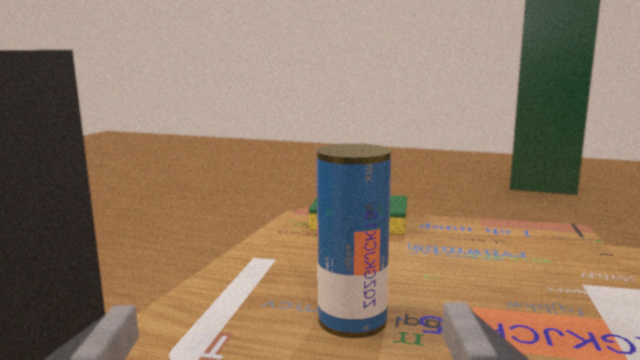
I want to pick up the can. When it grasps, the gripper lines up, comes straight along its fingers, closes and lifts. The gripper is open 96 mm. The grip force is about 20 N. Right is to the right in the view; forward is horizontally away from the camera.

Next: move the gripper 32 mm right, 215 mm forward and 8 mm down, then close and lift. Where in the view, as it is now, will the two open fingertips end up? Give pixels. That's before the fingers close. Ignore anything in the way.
(285, 179) and (417, 178)

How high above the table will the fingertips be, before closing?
112 mm

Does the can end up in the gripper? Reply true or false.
true

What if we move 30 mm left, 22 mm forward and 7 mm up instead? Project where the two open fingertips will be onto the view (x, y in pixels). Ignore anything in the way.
(72, 272) and (343, 270)
